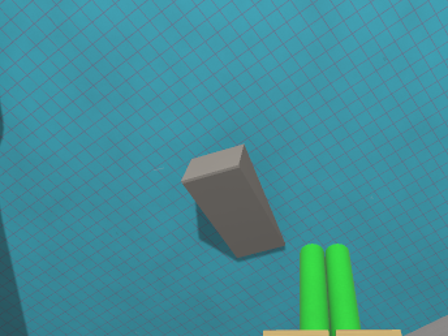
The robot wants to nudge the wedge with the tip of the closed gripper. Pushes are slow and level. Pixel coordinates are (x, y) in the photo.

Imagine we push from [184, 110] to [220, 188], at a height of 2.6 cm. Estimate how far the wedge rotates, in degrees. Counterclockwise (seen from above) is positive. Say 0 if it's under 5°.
0
